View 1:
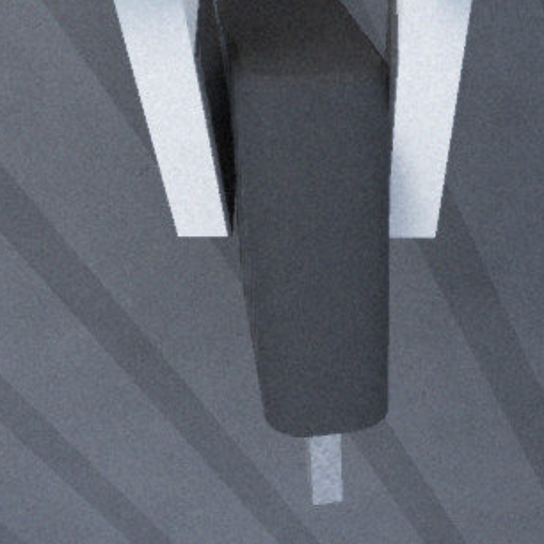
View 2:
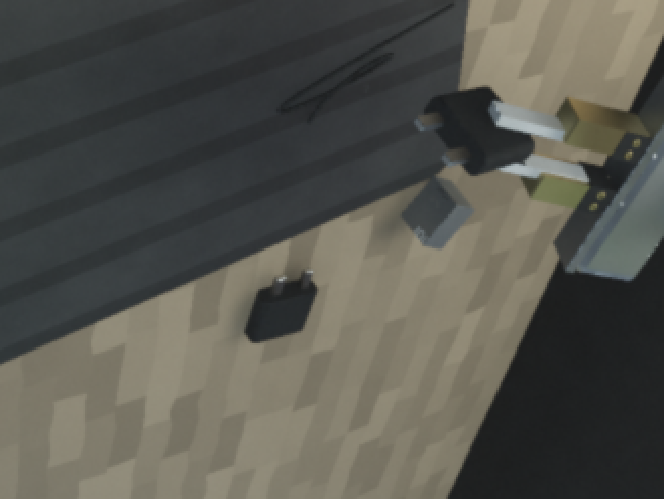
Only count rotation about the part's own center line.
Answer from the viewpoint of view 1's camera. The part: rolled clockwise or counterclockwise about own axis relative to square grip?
counterclockwise
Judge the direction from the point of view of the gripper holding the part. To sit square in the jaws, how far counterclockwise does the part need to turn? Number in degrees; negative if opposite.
-9
